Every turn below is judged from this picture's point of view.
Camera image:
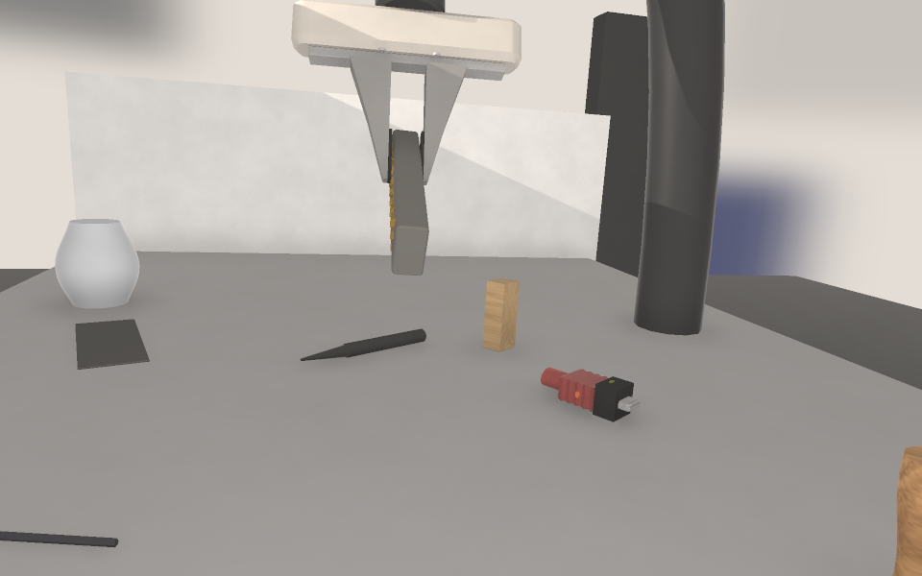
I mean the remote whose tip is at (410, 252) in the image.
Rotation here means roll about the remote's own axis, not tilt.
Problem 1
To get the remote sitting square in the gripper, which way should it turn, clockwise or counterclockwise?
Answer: counterclockwise
